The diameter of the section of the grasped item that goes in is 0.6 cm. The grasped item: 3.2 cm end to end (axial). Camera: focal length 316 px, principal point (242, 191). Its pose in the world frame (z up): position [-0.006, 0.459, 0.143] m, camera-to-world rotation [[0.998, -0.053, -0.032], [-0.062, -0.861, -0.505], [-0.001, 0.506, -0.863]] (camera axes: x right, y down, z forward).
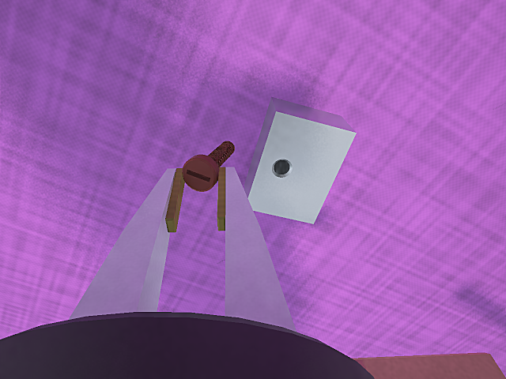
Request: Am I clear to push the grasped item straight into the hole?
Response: No. Swing the grasped item's rear end 14° right and 8° away from the camera, pivoting on its leading end. Move the grasped item 21.4 mm right and 12.7 mm away from the camera. Then slide it straight in.
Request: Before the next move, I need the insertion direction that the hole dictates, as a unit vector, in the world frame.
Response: [0.00, 0.00, -1.00]
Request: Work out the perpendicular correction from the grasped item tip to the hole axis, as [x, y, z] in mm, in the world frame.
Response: [21.9, -11.9, 0.0]
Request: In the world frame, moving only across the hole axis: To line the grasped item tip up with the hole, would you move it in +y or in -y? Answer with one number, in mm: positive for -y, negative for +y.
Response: 11.9
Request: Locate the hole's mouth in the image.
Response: (282, 168)
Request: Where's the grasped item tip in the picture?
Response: (228, 147)
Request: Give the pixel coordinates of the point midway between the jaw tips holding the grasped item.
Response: (201, 173)
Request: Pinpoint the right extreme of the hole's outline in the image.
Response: (290, 167)
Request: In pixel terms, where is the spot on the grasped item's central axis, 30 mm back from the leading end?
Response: (200, 173)
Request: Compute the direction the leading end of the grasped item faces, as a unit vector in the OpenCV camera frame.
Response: [0.25, -0.39, 0.89]
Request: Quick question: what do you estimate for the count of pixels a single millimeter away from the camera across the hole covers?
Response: 2.1
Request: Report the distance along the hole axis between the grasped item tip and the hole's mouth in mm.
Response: 2.6 mm
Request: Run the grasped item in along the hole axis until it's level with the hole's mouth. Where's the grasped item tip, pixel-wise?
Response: (228, 145)
